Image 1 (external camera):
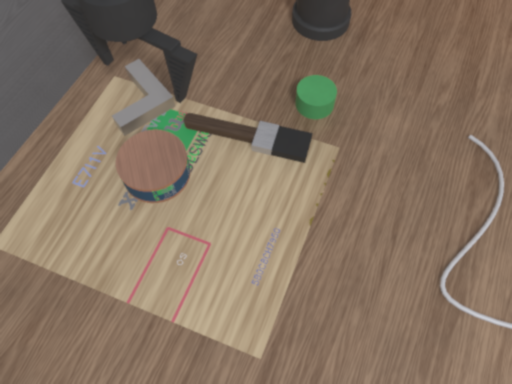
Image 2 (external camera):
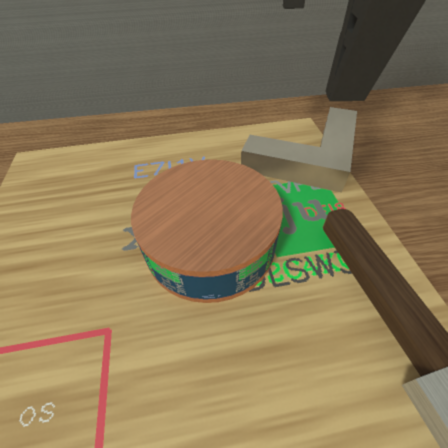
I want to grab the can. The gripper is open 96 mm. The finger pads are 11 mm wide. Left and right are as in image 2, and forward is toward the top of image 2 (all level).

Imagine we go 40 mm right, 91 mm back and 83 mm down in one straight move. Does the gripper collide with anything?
No.
